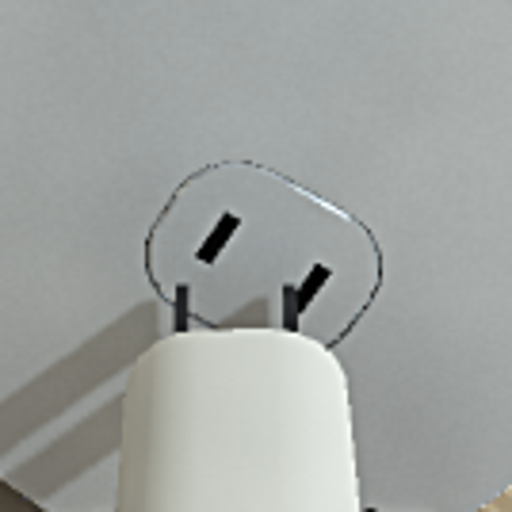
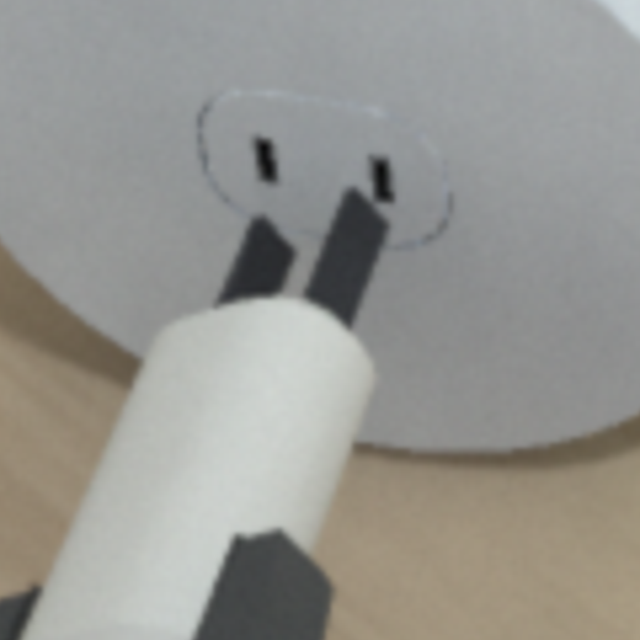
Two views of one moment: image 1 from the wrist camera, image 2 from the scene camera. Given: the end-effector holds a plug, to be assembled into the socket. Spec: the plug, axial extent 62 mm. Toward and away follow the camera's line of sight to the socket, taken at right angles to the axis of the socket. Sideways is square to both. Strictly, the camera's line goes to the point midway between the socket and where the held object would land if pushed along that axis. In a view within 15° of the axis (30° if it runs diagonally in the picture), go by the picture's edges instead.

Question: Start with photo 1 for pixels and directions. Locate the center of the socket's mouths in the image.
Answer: (263, 264)

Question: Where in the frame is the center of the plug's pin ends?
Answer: (236, 306)

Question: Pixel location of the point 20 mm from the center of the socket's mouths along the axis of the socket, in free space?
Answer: (262, 350)

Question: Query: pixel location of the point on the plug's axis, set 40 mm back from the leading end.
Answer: (238, 505)

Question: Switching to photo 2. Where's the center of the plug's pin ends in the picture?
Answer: (322, 218)

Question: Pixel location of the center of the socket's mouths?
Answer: (323, 170)

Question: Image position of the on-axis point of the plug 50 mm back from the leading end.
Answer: (164, 608)

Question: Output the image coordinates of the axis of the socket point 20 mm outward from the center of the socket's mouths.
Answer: (259, 314)

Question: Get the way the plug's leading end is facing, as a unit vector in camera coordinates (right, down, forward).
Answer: [0.16, -0.65, 0.74]

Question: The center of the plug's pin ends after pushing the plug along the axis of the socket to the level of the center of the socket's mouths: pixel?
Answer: (326, 208)

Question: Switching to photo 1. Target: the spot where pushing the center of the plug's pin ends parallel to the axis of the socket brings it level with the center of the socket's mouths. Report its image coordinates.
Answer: (236, 300)

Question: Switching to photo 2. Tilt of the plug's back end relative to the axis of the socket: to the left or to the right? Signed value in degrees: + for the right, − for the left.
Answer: 1.5

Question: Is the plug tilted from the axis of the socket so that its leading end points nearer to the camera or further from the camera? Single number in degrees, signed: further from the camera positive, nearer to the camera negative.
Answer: 0.7

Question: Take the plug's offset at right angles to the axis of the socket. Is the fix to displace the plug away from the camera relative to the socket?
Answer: No

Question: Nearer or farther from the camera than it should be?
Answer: farther

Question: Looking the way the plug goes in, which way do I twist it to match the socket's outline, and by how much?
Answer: Clockwise, 31.8°

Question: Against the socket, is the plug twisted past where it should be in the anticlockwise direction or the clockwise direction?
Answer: anticlockwise
